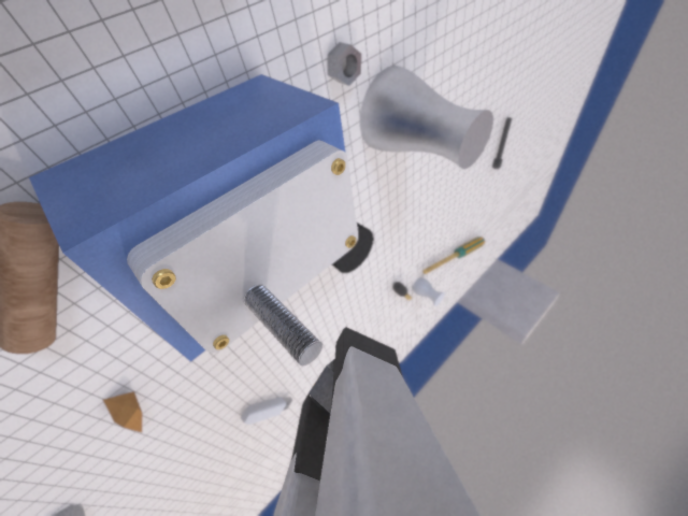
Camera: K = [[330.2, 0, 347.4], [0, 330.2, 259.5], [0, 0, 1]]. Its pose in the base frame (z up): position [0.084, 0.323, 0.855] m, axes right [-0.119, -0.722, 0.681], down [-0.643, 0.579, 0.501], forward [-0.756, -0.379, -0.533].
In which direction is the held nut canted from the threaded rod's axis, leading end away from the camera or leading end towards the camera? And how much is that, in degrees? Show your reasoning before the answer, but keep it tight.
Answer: If it were straight, the held nut would be seen about 68° from end-on
It's seen about 75° from end-on
Its rear end leans 75 - 68 = 7° away from the camera, so its leading end points towards the camera
Answer: Towards, 7°
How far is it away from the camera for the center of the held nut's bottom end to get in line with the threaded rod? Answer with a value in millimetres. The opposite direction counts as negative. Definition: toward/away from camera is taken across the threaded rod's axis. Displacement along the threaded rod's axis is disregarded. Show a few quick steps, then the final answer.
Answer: Leading end at [328, 375], threaded rod at [311, 354]
Gap along the axis ≈ 9.0 mm
Pushed straight on, it lands at [309, 355]
Its miss has a component of 0.4 px towards the camera
Scale that way ≈ 1.43 px/mm
Offset = 0.4 / 1.43 = 0.3 mm
Answer: +0.3
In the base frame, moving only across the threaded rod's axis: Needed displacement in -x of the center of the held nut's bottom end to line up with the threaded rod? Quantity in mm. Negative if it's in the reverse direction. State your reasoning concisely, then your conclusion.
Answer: Move right ≈ 0.6 mm, along [0.14, -0.99, 0.00]
Move away from the camera ≈ 0.3 mm, along [-0.99, -0.14, 0.00]
x: 0.6 × 0.14 + 0.3 × -0.99 = -0.2 mm
Answer: +0.2
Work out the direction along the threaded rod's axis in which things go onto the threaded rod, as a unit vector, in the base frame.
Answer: [0.00, 0.00, -1.00]
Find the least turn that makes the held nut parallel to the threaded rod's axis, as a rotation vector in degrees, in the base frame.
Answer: [-6, 7, 0]
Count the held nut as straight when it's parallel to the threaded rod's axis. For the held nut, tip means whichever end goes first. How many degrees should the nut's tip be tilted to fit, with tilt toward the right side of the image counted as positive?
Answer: 5°
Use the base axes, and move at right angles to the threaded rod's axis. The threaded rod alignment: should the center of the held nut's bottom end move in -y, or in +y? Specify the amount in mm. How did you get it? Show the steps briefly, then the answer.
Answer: Move right ≈ 0.6 mm, along [0.14, -0.99, 0.00]
Move away from the camera ≈ 0.3 mm, along [-0.99, -0.14, 0.00]
y: 0.6 × -0.99 + 0.3 × -0.14 = -0.6 mm
Answer: -y, 0.6 mm
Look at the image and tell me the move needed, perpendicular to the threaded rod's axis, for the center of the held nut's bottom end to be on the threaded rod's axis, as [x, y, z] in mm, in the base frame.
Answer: [-0.2, -0.7, 0.0]
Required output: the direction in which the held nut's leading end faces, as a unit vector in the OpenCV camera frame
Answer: [-0.77, -0.50, 0.40]
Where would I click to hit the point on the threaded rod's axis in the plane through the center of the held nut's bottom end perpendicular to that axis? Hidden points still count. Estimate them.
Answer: [330, 373]
